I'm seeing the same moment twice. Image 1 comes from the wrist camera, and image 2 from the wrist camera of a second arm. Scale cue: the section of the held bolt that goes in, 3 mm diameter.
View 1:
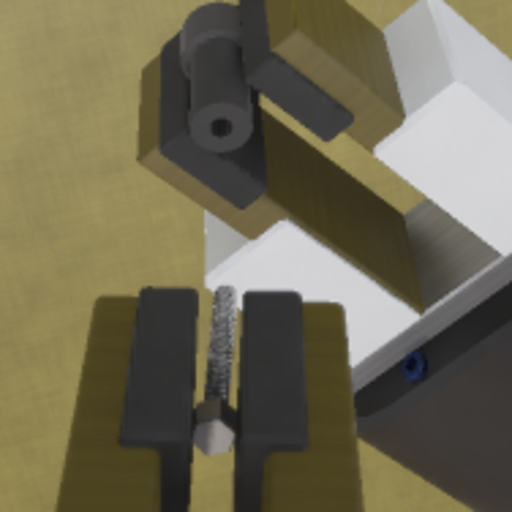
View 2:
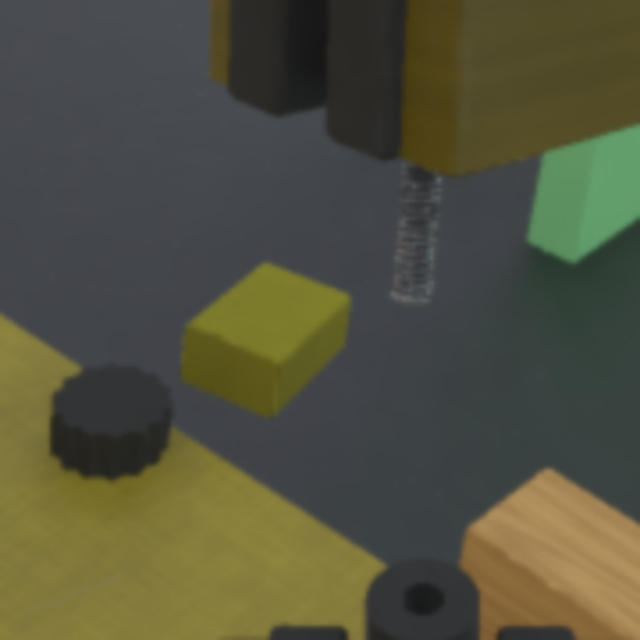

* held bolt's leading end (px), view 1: (225, 293)
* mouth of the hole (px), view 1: (221, 127)
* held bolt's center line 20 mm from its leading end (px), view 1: (214, 419)
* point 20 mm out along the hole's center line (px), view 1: (224, 232)
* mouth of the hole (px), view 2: (422, 598)
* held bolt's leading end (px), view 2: (411, 297)
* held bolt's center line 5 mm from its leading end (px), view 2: (417, 232)
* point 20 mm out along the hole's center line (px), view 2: (425, 384)
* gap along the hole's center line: 28.3 mm
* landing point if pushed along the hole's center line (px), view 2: (408, 609)
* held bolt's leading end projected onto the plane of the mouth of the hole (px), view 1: (221, 136)

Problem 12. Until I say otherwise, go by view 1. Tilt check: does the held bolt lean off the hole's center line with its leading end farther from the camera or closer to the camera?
farther

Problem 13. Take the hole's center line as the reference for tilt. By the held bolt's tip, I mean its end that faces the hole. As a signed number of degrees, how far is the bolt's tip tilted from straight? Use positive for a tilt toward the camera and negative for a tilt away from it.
-11°

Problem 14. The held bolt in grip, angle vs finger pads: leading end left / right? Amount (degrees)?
right, 2°

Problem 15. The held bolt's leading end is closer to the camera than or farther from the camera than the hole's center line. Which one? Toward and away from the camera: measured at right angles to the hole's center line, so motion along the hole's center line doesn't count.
farther

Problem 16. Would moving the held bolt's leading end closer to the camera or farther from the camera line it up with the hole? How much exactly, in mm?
closer, 1.7 mm

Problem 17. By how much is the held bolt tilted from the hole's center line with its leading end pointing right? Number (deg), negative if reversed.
5

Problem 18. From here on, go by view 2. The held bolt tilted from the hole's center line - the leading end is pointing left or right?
left

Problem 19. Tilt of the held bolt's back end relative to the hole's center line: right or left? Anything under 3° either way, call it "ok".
right
